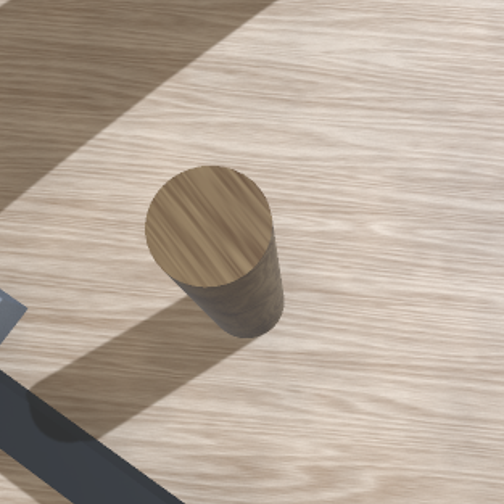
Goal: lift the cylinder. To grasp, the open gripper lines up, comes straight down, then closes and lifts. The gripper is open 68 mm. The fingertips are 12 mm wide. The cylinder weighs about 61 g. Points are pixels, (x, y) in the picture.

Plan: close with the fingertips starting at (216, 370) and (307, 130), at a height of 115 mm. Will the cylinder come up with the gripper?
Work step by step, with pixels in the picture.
Way in: clear.
Between the pads: nothing. They close 4 mm short of it.
Answer: No
